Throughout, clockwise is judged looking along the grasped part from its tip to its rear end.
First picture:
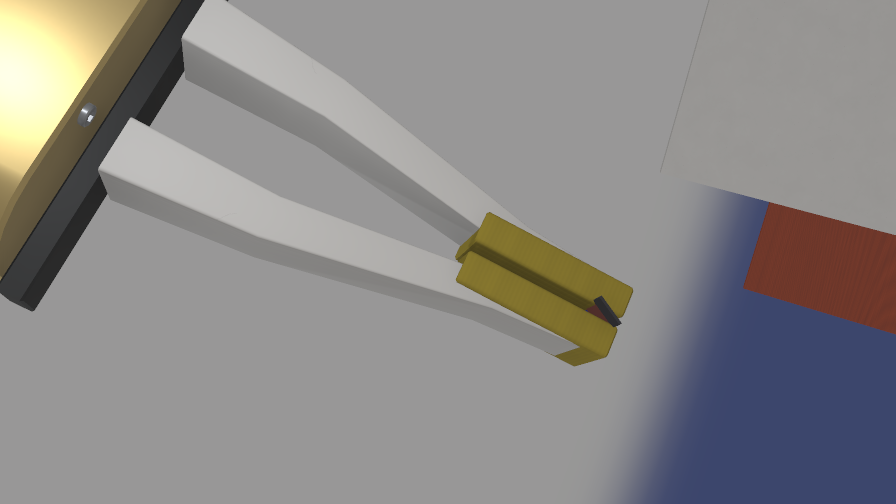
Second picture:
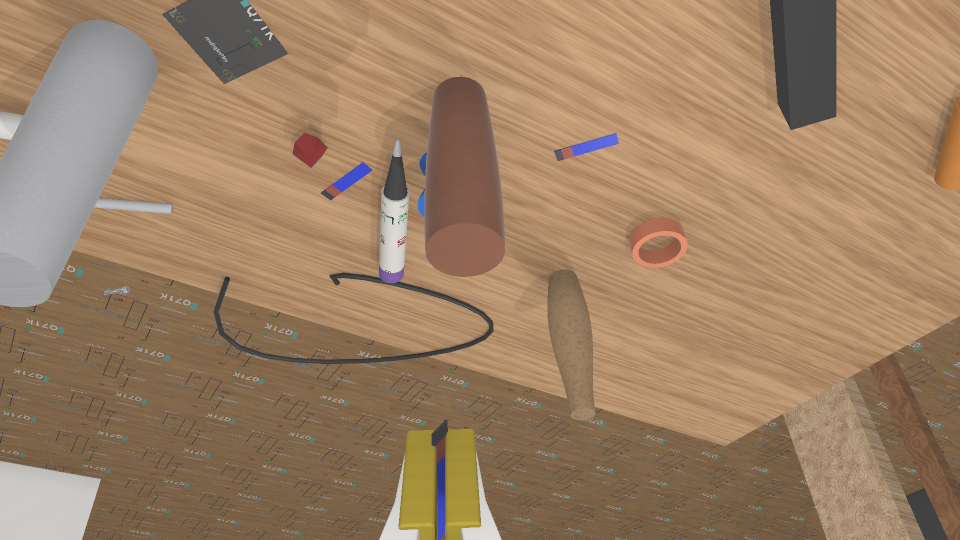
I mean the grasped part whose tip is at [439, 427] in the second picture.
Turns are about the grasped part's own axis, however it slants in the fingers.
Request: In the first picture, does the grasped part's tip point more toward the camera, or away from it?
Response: toward
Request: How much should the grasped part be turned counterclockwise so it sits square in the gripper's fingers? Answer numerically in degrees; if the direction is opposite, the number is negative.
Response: 28.3
